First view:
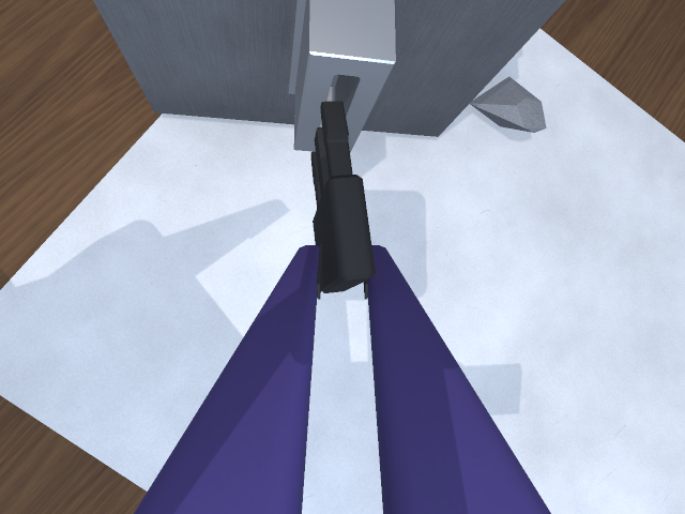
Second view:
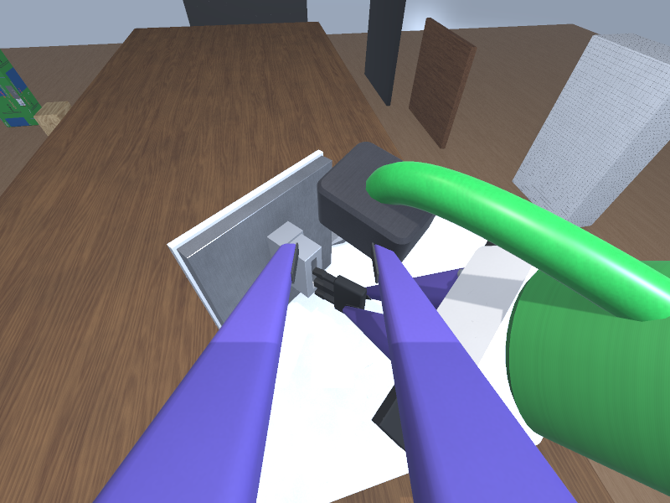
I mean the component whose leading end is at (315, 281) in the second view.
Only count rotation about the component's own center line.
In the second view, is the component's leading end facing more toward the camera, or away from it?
Away

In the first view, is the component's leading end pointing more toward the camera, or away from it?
Away

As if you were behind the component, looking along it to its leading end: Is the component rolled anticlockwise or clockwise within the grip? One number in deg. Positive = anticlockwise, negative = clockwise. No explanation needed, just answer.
-9
